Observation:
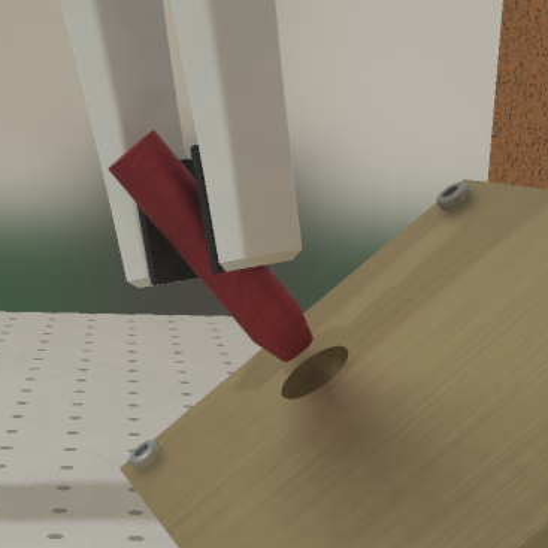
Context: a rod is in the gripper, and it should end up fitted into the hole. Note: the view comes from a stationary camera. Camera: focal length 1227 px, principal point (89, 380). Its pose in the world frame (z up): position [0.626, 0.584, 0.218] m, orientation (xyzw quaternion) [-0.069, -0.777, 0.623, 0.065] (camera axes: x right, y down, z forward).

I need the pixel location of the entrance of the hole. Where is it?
(314, 372)
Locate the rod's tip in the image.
(298, 349)
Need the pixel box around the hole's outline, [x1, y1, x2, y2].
[281, 346, 348, 399]
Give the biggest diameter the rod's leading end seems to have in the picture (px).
39 px
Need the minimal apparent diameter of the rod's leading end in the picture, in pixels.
9 px
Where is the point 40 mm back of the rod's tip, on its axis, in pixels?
(154, 178)
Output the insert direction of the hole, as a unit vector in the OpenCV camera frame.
[0.61, 0.74, 0.29]
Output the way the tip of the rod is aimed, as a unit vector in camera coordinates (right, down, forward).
[0.65, 0.74, 0.16]
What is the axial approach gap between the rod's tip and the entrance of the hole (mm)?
2.0 mm
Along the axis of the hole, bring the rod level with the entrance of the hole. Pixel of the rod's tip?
(304, 357)
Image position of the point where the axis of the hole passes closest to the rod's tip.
(308, 364)
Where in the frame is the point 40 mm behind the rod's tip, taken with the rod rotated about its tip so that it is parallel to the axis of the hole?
(165, 174)
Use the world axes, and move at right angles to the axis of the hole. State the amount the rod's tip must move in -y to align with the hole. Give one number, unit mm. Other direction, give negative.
-8.1
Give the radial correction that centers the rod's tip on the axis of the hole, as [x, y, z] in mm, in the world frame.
[1.2, 8.1, -1.0]
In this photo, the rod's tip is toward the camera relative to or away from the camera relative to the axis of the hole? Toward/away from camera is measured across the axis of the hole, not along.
Away
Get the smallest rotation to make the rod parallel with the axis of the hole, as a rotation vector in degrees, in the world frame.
[-6, -1, 5]
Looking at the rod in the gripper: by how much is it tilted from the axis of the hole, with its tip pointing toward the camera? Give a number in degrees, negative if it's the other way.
7.2
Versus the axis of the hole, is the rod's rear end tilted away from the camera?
Yes
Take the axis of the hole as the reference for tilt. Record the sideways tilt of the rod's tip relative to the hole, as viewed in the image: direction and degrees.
Right, 2.6°
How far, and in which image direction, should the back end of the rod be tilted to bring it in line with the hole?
2.6° to the right
